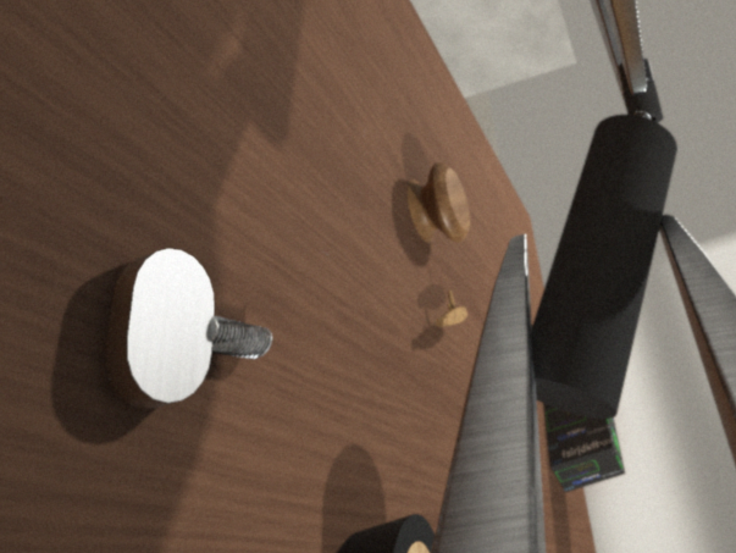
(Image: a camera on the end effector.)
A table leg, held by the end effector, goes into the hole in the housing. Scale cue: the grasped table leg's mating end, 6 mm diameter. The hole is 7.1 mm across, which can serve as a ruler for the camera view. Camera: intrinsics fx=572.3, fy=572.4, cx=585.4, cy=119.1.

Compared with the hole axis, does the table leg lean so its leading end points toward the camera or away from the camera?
Away
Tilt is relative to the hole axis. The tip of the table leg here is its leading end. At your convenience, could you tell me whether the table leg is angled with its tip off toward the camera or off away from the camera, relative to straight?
Away
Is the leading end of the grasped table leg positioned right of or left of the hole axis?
Left
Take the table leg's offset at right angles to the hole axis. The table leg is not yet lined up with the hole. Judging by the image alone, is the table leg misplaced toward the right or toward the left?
Toward the left
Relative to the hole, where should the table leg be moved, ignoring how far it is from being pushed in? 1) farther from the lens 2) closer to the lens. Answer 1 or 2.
1
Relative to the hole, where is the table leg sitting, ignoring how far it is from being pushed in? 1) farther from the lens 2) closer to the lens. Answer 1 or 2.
2
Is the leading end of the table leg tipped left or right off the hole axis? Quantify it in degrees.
21° right
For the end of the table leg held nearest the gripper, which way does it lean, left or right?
left
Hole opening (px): [646, 120]
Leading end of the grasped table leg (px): [642, 116]
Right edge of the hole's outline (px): [656, 118]
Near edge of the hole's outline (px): [645, 117]
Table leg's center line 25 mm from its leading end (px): [625, 177]
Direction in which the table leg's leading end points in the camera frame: [0.26, -0.75, 0.61]
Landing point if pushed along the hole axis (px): [640, 108]
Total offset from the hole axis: 12.8 mm
